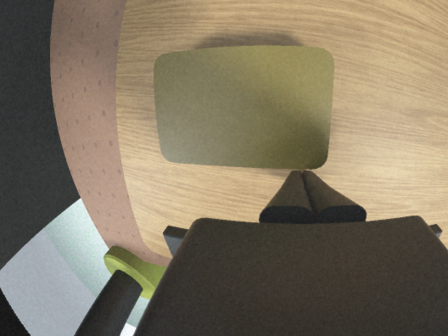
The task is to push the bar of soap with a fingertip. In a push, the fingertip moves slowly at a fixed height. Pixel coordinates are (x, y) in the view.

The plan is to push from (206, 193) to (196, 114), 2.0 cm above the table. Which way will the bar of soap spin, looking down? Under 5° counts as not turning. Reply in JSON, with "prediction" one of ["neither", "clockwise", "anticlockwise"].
{"prediction": "clockwise"}
